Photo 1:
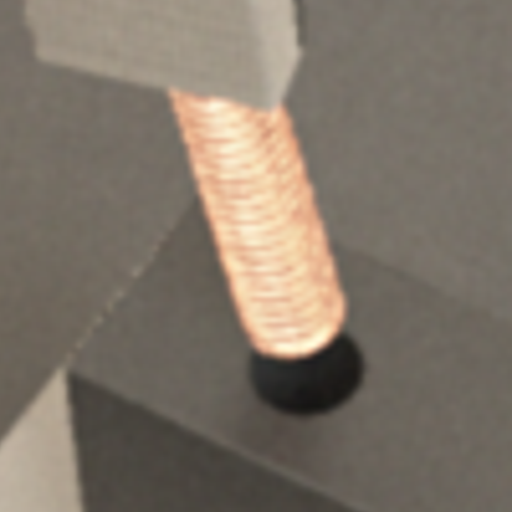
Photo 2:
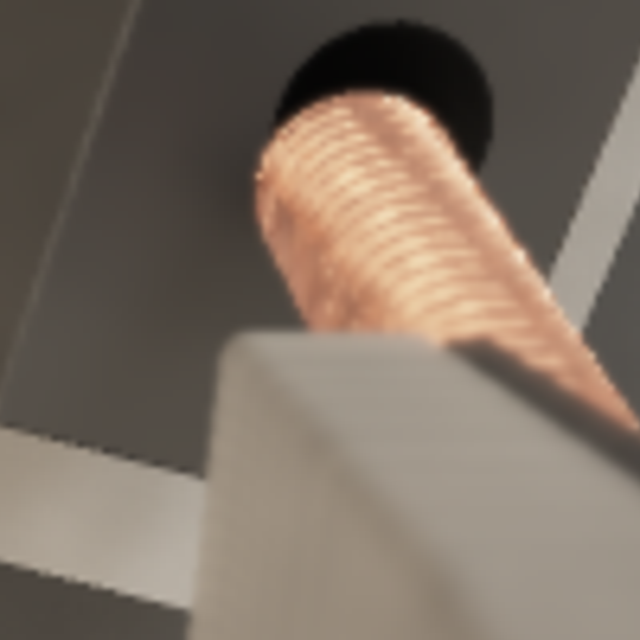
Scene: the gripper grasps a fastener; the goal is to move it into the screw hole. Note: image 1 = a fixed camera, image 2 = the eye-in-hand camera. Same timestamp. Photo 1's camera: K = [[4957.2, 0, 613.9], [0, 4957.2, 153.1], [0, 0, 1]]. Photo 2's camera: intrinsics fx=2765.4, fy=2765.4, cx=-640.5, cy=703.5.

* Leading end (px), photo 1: (295, 319)
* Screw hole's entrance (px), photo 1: (306, 368)
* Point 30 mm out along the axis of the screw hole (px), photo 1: (295, 179)
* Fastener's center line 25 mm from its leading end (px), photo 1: (243, 149)
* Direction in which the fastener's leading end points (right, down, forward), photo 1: [0.15, 0.66, 0.74]
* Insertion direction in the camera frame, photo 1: [-0.01, 0.62, 0.78]
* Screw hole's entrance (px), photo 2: (382, 130)
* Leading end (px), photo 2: (350, 179)
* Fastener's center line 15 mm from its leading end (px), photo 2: (415, 293)
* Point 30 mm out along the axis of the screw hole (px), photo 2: (560, 255)
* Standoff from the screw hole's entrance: 4.3 mm
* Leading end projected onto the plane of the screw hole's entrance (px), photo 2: (330, 163)
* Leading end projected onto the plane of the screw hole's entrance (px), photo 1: (296, 344)

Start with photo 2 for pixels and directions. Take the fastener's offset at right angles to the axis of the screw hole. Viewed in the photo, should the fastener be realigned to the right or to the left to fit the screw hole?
Right

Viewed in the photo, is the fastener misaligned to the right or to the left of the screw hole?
Left

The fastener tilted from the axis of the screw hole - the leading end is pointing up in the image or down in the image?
Up

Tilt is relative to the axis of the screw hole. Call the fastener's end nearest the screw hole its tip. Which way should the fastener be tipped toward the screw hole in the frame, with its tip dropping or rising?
dropping

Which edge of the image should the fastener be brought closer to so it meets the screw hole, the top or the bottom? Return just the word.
top
